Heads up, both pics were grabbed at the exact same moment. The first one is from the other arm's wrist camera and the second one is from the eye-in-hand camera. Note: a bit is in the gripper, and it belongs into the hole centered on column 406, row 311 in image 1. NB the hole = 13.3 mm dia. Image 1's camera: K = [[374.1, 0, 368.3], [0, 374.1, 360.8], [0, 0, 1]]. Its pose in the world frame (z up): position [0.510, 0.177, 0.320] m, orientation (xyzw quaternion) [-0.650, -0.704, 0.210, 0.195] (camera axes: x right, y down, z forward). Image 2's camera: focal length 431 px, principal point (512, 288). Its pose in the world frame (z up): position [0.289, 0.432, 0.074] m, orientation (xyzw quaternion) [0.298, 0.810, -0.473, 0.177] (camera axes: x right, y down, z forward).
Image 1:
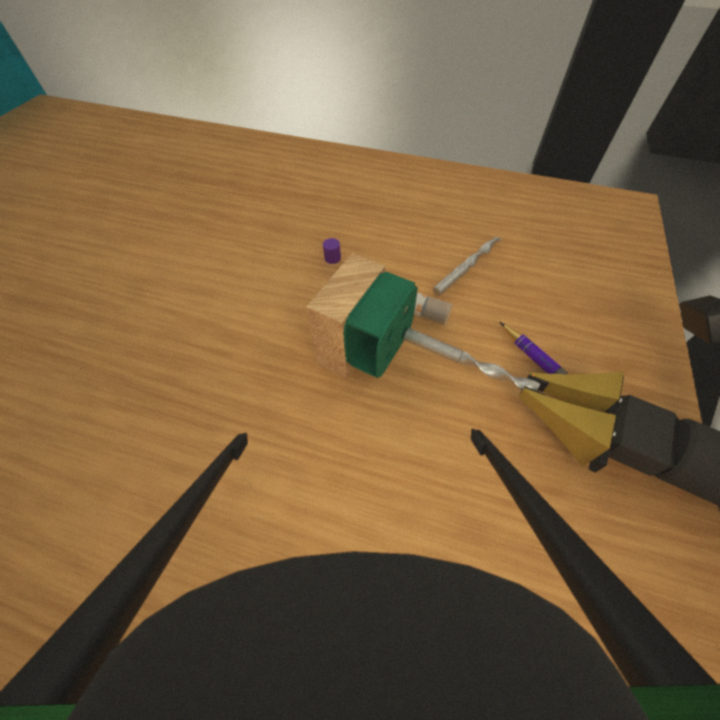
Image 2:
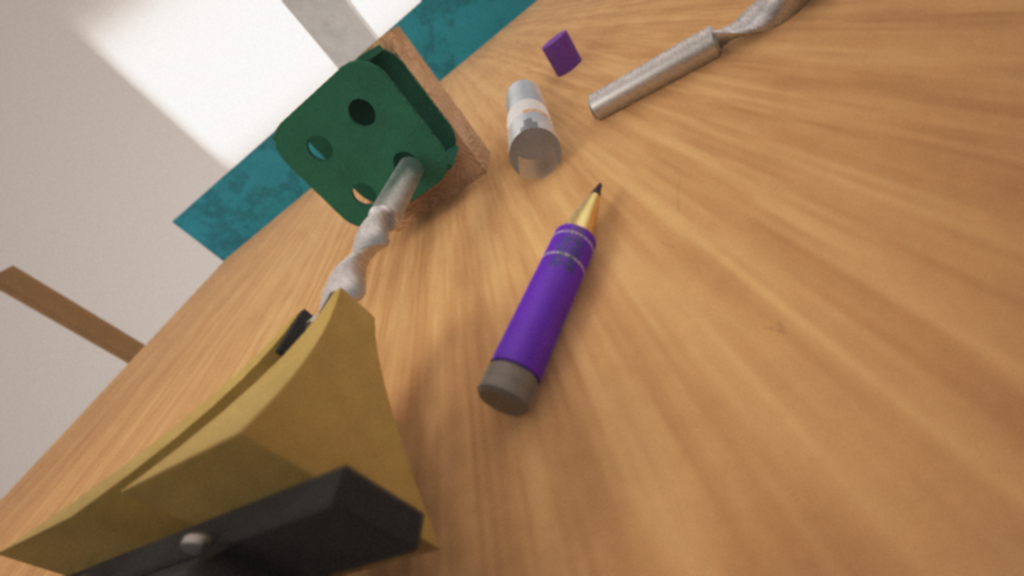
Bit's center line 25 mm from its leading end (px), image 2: (400, 188)

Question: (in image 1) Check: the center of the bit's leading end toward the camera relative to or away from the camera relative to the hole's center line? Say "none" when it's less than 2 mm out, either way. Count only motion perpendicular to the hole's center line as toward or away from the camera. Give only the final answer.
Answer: Away

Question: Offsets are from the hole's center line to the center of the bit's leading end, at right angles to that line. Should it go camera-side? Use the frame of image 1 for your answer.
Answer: Yes.
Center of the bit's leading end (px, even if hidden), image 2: (411, 167)
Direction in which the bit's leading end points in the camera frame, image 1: [-0.88, -0.40, 0.26]
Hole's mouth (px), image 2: (361, 113)
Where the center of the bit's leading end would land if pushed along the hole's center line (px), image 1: (404, 333)
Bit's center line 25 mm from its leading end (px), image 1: (429, 343)

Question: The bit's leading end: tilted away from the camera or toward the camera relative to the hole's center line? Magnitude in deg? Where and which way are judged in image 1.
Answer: 0°
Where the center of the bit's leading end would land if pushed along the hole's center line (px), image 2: (411, 166)
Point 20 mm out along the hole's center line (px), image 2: (348, 125)

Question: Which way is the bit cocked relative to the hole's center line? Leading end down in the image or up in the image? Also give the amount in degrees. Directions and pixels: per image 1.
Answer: 0°
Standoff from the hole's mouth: 1.3 mm

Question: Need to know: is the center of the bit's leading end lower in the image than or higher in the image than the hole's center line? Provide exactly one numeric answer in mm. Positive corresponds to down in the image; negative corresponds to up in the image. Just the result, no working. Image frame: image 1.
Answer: 19.5
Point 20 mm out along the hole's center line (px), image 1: (427, 319)
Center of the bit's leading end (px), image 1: (405, 333)
